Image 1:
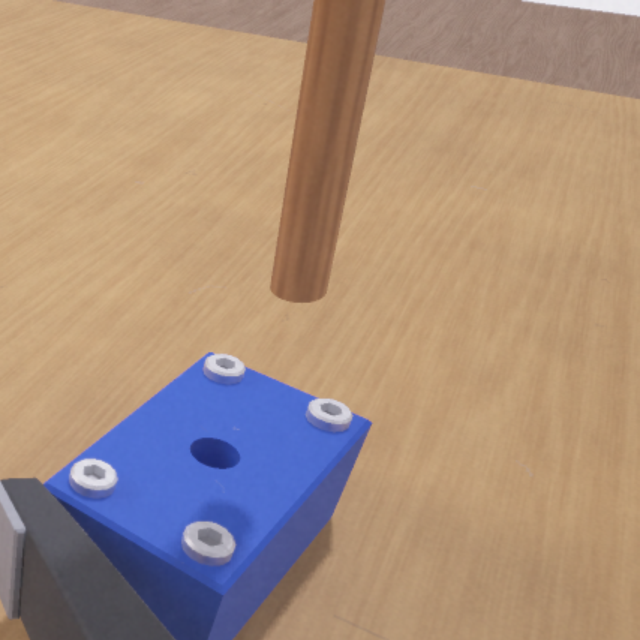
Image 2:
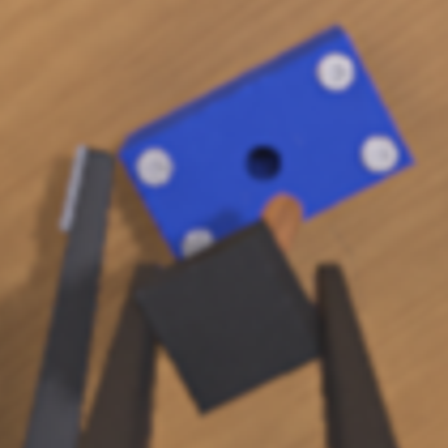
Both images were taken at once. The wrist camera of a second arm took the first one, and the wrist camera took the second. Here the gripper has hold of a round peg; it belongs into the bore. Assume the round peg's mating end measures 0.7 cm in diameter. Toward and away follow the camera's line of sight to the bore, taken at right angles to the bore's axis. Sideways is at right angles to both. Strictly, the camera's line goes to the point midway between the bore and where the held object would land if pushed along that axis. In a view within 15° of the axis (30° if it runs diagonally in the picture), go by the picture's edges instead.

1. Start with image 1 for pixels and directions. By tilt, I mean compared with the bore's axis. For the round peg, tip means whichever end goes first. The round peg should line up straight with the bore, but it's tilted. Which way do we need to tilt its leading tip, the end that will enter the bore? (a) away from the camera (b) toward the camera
b

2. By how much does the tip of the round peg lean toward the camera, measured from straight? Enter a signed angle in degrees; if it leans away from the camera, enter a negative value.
-6°

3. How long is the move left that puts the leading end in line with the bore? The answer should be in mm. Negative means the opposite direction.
4.0

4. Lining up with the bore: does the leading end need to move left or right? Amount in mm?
4.0 mm left
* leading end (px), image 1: (298, 288)
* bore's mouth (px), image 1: (214, 452)
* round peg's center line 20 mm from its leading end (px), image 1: (323, 145)
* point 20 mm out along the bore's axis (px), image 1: (247, 344)
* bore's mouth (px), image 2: (263, 163)
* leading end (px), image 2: (283, 214)
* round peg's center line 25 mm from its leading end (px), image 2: (264, 252)
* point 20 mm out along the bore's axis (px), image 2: (265, 185)
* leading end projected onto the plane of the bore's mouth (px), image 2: (278, 176)
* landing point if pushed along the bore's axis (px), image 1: (241, 460)
